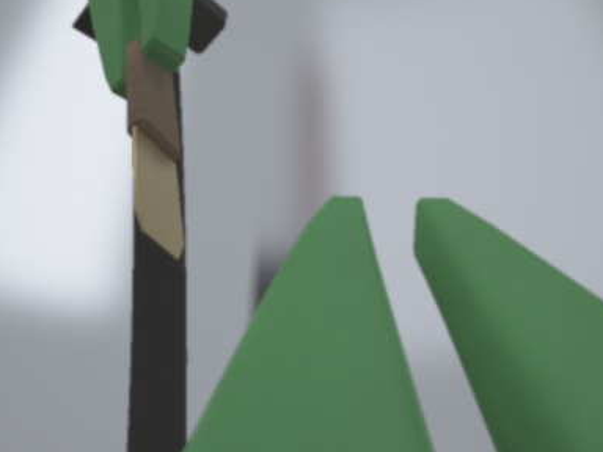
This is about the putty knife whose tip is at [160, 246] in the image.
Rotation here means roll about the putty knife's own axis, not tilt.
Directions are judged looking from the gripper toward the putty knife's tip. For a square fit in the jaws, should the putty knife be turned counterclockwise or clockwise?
Clockwise
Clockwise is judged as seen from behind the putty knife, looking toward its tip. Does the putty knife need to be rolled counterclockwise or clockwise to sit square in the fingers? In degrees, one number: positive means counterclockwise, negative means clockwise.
-18
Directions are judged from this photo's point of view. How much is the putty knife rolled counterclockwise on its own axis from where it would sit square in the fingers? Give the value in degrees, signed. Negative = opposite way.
-18
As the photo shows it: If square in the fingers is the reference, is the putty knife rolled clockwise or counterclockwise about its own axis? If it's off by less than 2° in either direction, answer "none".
Clockwise
